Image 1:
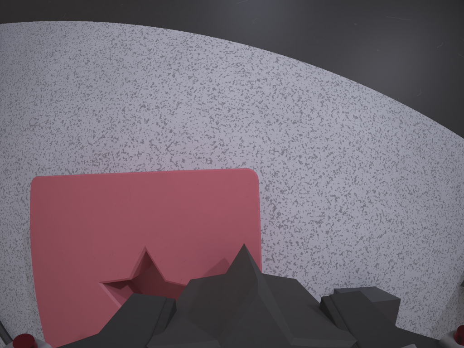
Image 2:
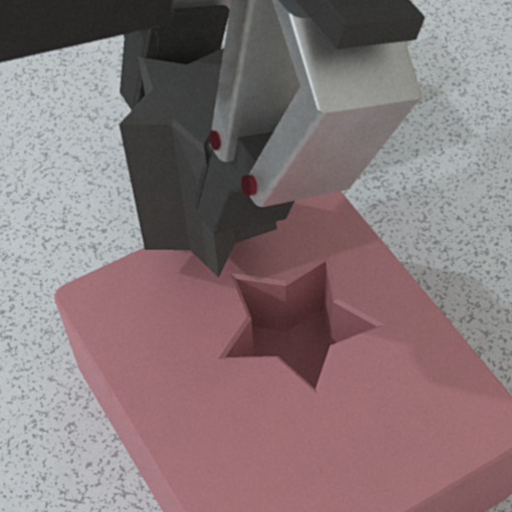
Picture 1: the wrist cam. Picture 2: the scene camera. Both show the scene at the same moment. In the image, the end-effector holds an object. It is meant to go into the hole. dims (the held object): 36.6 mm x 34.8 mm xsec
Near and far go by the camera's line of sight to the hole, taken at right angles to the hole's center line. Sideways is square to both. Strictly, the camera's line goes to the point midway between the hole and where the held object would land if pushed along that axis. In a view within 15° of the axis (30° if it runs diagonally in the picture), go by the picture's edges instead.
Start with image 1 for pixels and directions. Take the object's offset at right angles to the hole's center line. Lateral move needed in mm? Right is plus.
-30.2 mm
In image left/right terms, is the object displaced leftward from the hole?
No
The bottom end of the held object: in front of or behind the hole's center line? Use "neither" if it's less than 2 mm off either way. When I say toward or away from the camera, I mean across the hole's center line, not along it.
In front
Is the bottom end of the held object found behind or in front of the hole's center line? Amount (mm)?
In front, 21.1 mm
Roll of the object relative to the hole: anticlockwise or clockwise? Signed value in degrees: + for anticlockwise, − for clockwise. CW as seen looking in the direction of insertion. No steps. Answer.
-2
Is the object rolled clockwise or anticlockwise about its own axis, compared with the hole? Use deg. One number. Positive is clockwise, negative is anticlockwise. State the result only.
2
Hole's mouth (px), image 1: (149, 304)
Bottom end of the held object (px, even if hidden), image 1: (243, 295)
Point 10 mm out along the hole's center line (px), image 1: (140, 313)
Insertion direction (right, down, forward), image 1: [0.00, 0.15, 0.99]
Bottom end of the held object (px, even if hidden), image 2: (208, 225)
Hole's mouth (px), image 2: (295, 319)
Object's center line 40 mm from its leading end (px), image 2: (196, 121)
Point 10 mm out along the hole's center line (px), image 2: (295, 297)
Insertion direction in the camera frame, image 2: [-0.01, 0.54, 0.84]
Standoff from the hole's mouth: 5.6 mm
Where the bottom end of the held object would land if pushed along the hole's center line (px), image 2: (209, 237)
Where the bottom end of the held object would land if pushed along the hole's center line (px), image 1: (242, 291)
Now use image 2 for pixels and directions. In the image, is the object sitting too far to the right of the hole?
No
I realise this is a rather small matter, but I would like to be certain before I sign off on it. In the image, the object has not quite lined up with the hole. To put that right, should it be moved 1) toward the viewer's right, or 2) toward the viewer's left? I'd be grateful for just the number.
1
